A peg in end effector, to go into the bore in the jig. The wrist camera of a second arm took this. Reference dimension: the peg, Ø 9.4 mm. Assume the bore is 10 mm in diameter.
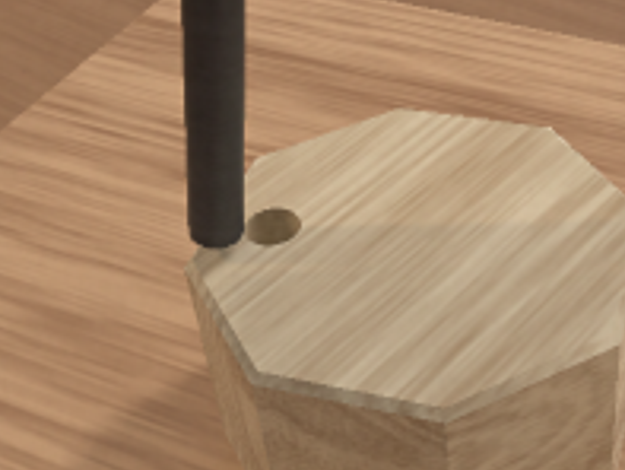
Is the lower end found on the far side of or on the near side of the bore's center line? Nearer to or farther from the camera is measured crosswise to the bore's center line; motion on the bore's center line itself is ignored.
near side

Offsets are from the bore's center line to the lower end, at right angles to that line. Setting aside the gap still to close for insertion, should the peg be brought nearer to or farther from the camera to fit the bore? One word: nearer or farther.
farther

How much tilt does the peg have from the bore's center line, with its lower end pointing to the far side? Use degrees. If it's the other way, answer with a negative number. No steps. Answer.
4

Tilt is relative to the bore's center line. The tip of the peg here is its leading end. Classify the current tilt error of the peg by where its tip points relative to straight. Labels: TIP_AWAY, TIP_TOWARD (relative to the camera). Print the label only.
TIP_AWAY

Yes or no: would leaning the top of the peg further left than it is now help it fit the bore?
yes

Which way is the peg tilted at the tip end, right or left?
Left

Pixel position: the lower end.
[216, 230]

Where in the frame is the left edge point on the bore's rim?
[244, 232]

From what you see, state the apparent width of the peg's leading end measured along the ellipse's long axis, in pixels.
56

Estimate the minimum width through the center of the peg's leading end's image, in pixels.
37

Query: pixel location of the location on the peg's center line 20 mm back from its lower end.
[215, 137]

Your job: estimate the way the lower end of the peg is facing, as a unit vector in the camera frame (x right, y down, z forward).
[-0.10, 0.75, 0.65]

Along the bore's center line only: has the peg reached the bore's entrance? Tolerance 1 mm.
no

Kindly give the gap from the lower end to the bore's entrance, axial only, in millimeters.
3.6

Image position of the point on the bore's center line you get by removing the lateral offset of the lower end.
[269, 210]

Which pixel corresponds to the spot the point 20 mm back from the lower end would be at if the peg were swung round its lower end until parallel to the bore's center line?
[195, 134]

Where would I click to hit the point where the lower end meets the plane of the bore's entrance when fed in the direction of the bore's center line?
[219, 246]
